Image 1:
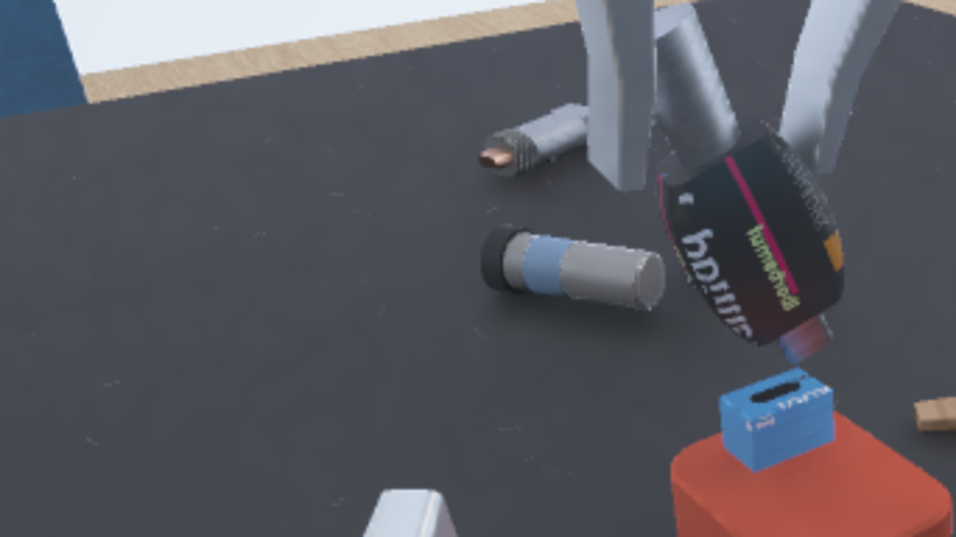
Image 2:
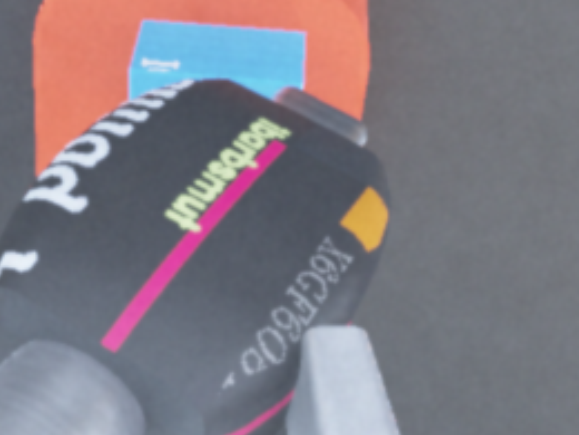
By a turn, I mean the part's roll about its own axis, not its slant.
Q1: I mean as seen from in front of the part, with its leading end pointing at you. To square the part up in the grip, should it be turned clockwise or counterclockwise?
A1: clockwise
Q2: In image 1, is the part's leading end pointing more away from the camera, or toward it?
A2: away
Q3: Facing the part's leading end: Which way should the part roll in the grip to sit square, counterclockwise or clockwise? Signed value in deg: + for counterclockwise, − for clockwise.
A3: -13
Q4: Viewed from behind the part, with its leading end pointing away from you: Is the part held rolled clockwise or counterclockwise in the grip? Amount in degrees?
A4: clockwise, 13 degrees
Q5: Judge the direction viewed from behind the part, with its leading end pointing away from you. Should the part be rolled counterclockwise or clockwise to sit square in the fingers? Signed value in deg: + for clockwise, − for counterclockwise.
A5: -13
